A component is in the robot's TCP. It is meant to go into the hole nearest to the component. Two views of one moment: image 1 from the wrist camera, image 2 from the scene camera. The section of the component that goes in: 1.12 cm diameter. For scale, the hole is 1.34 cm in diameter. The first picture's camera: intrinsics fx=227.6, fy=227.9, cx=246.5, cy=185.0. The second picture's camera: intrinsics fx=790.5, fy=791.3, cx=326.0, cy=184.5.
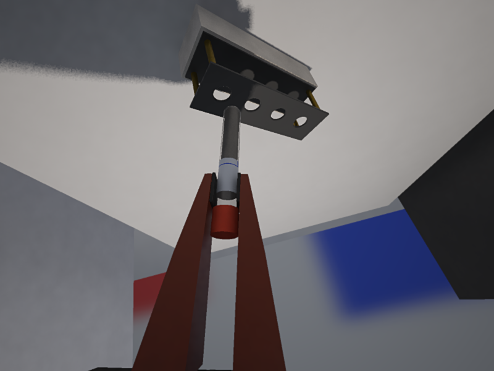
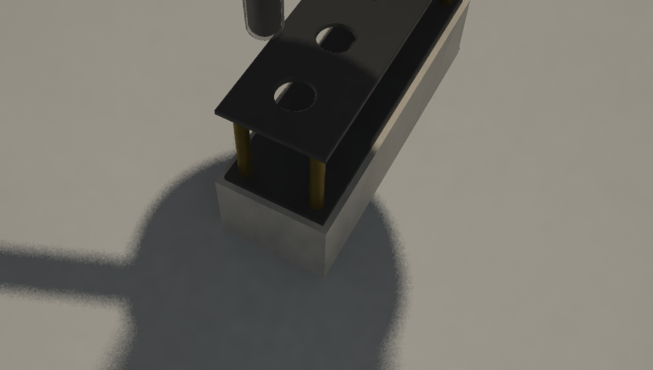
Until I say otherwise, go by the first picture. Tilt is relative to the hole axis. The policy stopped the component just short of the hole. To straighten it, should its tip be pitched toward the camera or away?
Its tip should be pitched toward the camera.
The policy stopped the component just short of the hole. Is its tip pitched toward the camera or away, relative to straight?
Its tip is pitched away from the camera.
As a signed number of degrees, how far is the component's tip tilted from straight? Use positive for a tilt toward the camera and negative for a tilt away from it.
-2°
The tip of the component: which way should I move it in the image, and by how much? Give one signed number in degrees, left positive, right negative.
14°
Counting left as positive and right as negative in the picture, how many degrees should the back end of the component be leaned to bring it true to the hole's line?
-14°
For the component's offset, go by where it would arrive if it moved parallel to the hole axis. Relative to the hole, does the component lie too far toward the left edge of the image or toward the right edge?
It lies too far toward the right edge.
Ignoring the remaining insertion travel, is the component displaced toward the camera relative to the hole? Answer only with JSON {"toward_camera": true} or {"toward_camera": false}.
{"toward_camera": true}
